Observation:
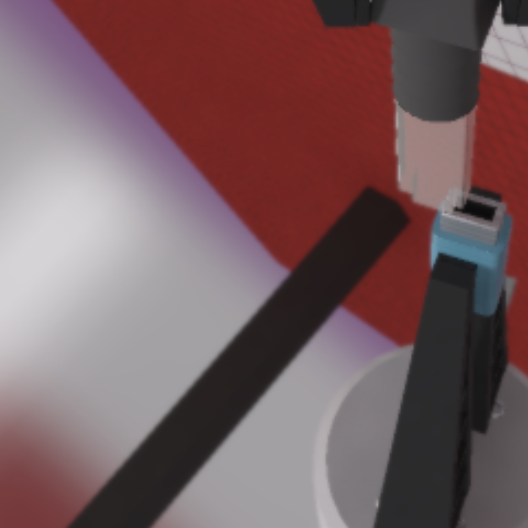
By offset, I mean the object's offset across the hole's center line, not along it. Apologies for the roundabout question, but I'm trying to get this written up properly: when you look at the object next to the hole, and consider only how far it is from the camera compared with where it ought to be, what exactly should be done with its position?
Move it farther from the camera
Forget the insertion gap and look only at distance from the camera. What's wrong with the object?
Too close to the camera.
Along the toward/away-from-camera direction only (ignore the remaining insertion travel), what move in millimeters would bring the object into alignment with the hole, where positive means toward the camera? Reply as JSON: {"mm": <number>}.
{"mm": -2}
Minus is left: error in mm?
-7 mm
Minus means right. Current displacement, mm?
7 mm
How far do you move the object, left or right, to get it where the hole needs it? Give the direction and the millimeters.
7 mm right
